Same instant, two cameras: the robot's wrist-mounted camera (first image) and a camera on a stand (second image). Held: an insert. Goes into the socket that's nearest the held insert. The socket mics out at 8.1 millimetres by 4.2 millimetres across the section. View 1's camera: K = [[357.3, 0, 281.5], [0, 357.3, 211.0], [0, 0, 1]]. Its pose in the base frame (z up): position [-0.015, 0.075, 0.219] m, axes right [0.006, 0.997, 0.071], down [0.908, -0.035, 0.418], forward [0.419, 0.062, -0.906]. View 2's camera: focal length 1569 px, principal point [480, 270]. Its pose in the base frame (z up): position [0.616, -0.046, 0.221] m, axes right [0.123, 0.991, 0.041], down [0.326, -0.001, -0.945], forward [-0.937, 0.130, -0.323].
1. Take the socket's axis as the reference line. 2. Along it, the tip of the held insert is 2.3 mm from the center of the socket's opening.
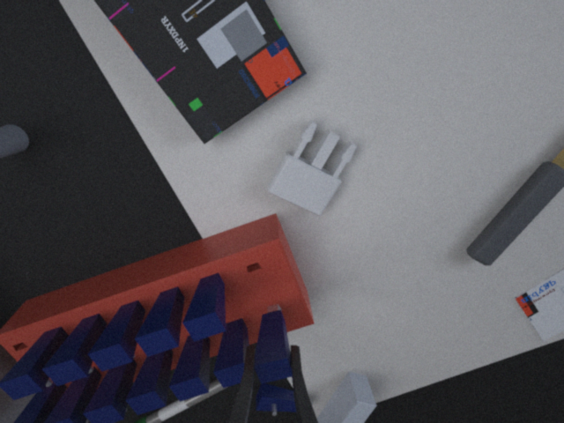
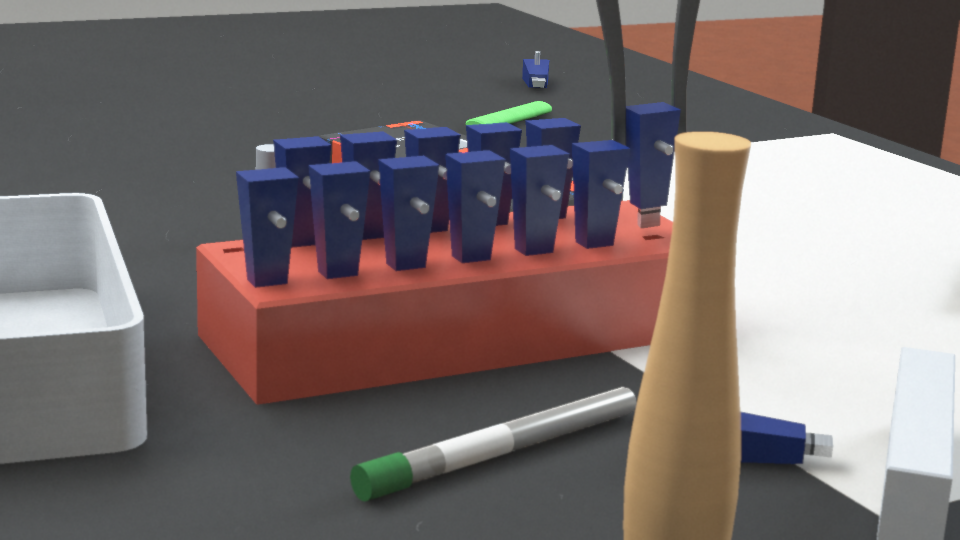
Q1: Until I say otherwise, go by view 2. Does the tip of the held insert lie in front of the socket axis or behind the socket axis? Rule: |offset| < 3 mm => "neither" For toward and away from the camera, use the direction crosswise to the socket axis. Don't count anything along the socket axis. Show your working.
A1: View 2: tip at [647, 225], socket at [652, 237]
View 1: tip at [273, 307], socket at [274, 313]
Let g be the gap along the axis, d the offset away from view 2's camera, and s the offset to the right in view 2
s ≈ -2.0 mm
In view 2 it looks 3.8 mm out along the axis: 0.95 g + 0.3 d = 3.8
In view 1 it looks -2.9 mm out along the axis: 0.65 g - 0.73 d + 0.22 s = -2.9
Solving: g = 2.3 mm, d = 5.4 mm
So: behind
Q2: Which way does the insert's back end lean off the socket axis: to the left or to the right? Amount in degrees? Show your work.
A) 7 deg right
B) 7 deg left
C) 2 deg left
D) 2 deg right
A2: Tip at [647, 225]
30 mm back along its center line: [650, 141]
If it were straight, that would be at [654, 140]
The difference has a component of 3.8 px to the left
At about 2.99 px/mm, that's 3.8 / 2.99 = 1.3 mm
Its back end leans asin(1.3 / 30) = 2° that way, so its tip points to the right
So: C
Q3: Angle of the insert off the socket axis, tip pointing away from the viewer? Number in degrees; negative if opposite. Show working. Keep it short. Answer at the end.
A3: Tip at [647, 225]
30 mm back along its center line: [650, 141]
If it were straight, that would be at [654, 140]
The difference has a component of 0.6 px toward the viewer
At about 0.71 px/mm, that's 0.6 / 0.71 = 0.8 mm
Its back end leans asin(0.8 / 30) = 2° that way, so its tip points away from the viewer
So: 2
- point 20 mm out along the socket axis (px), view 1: [276, 339]
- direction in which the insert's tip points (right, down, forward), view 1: [-0.02, -0.43, 0.90]
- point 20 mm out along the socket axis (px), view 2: [657, 180]
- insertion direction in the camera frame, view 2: [-0.04, 0.95, 0.32]
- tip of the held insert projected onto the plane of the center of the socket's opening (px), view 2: [647, 232]
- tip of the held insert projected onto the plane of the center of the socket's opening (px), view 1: [273, 304]
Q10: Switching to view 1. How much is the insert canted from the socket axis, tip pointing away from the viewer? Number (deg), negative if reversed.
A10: -1
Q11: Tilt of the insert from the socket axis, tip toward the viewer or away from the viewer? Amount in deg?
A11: 1 deg toward
